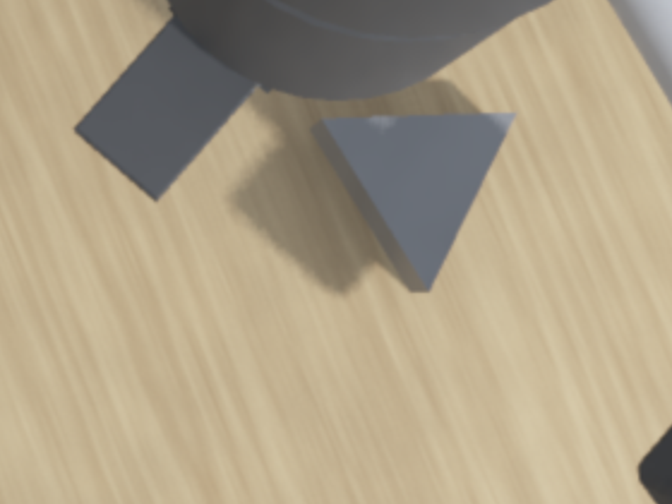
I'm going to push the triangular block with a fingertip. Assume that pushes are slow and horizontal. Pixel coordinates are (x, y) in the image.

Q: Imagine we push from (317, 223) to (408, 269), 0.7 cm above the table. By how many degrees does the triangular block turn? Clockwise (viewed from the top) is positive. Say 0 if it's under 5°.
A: -18
